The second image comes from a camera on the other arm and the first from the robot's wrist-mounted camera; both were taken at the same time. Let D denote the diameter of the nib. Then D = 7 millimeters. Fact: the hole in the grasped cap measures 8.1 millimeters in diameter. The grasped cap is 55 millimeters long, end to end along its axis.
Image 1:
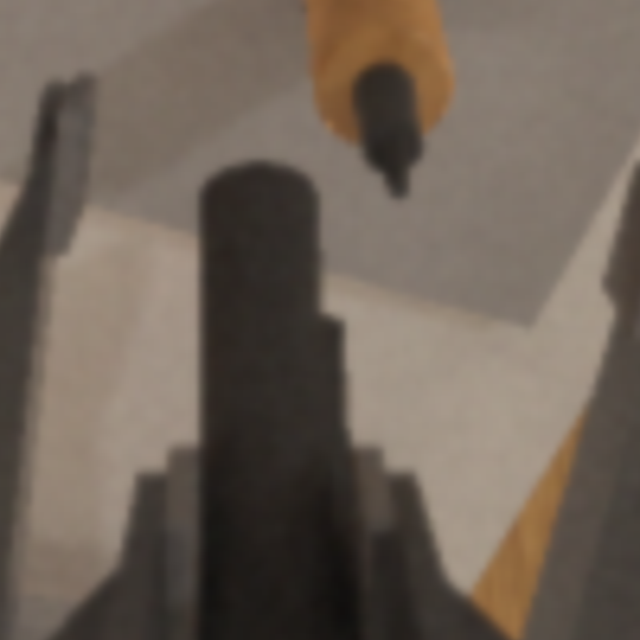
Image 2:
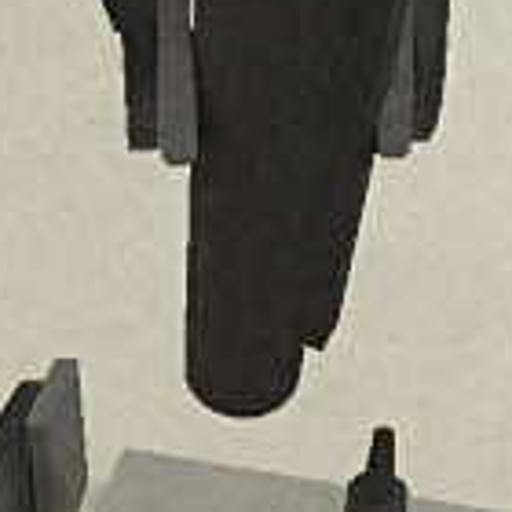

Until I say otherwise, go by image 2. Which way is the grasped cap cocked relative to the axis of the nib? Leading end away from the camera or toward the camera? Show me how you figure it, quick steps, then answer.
If it were straight, the grasped cap would be seen about 51° from end-on
It's seen about 31° from end-on
Its rear end leans 51 - 31 = 20° toward the camera, so its leading end points away from the camera
=> Away

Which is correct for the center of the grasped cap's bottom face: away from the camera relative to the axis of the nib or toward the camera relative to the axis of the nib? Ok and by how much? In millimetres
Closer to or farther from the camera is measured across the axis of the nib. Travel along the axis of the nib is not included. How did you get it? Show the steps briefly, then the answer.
Image 2: leading end at [242, 369], nib at [384, 433]
Image 1: leading end at [258, 196], nib at [399, 190]
Let g be the gap along the axis, d the offset away from image 2's camera, and s the offset to the right in image 2
s ≈ -13.9 mm
In image 2 it looks 4.4 mm out along the axis: 0.75 g + 0.66 d + 0.05 s = 4.4
In image 1 it looks -1.6 mm out along the axis: 0.53 g - 0.79 d + 0.31 s = -1.6
Solving: g = 6.2 mm, d = 0.7 mm
=> Away, 0.7 mm

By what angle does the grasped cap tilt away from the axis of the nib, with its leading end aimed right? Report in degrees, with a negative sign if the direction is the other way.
-4
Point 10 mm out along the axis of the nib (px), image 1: [408, 249]
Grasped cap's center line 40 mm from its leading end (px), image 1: [268, 607]
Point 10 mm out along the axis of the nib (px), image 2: [393, 352]
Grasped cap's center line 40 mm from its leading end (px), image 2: [274, 65]
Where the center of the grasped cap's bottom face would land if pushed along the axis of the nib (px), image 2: [241, 418]
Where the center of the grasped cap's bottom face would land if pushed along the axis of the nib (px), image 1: [257, 161]

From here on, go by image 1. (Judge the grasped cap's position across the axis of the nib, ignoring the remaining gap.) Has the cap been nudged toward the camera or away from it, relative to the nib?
Toward it
